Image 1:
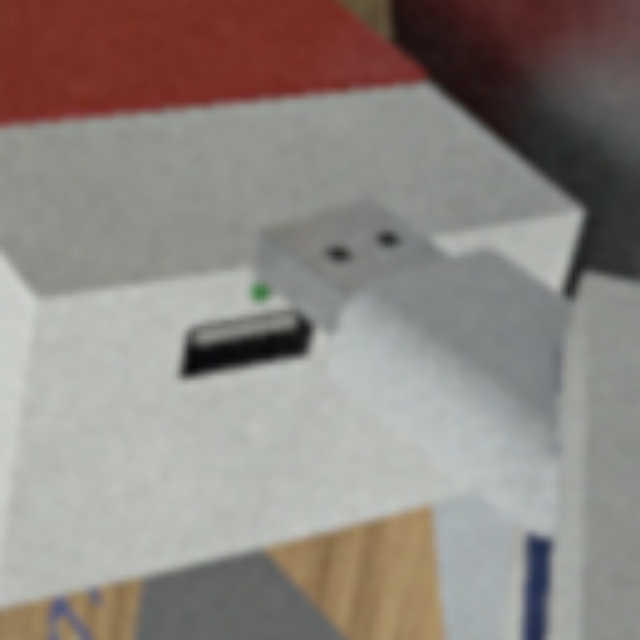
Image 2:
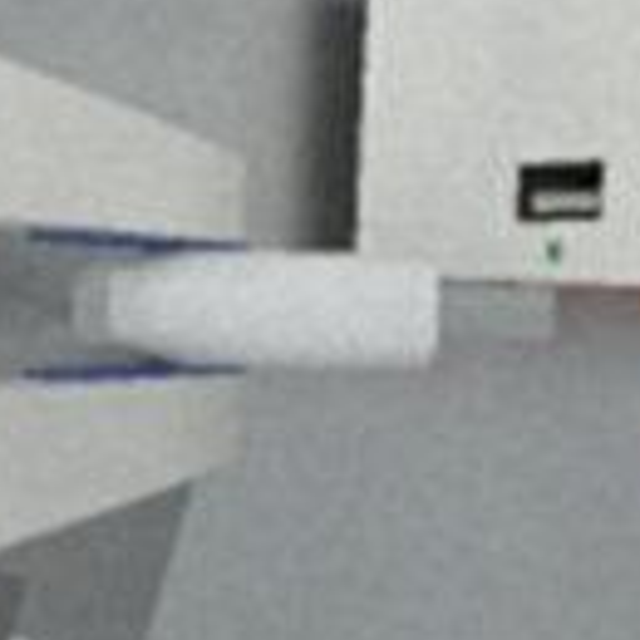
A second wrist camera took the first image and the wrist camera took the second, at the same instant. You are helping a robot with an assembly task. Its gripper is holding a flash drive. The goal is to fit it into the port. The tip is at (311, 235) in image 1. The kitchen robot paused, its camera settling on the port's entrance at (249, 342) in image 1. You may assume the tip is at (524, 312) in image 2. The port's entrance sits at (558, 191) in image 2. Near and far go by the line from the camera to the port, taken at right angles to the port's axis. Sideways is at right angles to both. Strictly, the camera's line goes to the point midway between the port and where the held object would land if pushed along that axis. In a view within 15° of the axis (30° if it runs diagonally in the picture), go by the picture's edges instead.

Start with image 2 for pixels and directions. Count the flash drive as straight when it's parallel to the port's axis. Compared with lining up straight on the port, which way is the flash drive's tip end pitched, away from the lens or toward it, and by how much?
Toward the lens, 8°
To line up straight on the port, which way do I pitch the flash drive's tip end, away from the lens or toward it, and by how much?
Away from the lens, 8°
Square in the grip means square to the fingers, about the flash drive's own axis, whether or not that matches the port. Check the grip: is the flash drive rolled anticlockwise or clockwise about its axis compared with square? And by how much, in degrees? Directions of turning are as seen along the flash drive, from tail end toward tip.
0 deg
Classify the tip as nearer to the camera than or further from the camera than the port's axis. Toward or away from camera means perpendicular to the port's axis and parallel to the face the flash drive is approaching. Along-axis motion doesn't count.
further
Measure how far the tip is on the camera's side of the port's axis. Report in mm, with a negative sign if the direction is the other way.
-2.8
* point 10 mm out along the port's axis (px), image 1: (314, 412)
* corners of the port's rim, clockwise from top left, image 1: (189, 330), (316, 307), (306, 353), (180, 377)
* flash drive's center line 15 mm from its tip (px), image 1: (440, 331)
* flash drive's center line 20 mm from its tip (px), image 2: (312, 309)
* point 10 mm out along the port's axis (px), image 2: (463, 184)
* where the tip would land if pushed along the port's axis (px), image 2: (533, 313)
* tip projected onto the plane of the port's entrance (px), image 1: (304, 229)
